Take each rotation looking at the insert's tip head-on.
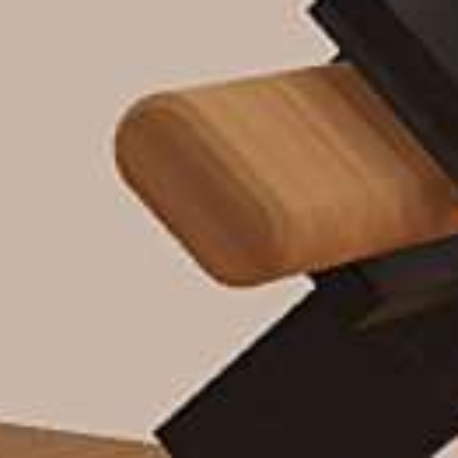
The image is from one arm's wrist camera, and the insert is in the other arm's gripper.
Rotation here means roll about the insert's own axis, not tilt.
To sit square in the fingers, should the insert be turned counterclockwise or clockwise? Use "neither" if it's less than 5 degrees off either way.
neither
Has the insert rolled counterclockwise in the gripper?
Yes
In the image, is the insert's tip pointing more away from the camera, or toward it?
Toward
